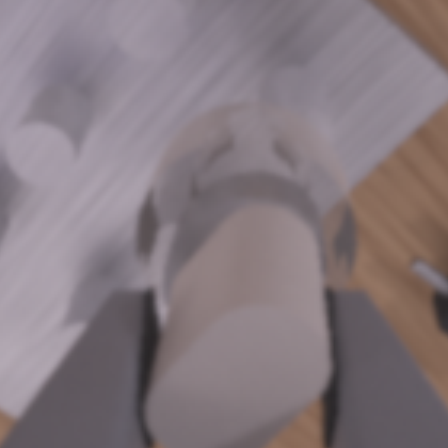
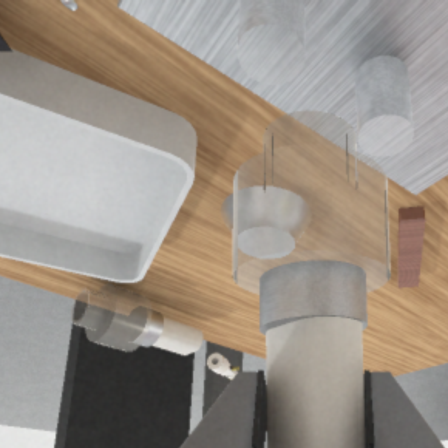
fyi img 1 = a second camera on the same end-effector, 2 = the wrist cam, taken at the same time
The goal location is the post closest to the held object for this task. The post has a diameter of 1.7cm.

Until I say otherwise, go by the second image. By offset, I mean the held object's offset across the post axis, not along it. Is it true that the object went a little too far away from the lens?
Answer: Yes

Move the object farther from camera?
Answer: No

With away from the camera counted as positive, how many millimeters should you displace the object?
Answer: -2.6 mm

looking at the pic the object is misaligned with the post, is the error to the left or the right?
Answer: to the right

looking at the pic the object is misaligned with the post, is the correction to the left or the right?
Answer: to the left

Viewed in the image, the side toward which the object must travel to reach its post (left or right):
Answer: Left

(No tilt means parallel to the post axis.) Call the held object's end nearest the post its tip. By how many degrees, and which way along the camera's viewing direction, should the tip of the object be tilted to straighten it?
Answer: 10° away from the camera

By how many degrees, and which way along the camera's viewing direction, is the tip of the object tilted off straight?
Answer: 10° toward the camera
